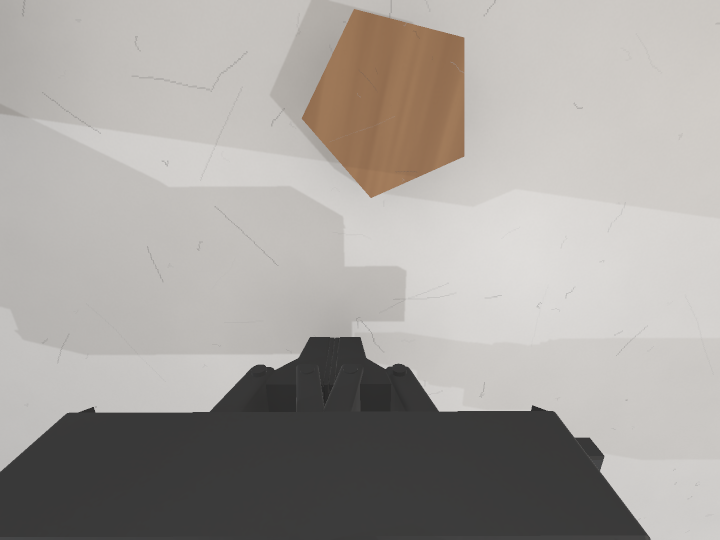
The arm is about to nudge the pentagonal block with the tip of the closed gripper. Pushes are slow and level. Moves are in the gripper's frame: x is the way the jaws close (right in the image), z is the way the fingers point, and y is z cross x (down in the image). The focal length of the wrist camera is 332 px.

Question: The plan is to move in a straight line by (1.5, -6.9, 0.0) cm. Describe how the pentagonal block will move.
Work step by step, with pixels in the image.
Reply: The push goes from (335, 351) to (377, 165).
In the image, it goes mostly up.
The center of mass is at (388, 112).
The push's line passes through the center of mass.
Pushing up, through the center of mass, slides it with almost no turn.
Answer: It slides along with almost no turn.

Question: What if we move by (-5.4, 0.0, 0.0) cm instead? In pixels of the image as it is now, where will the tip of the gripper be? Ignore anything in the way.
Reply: (196, 352)

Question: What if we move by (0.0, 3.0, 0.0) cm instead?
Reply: (337, 413)
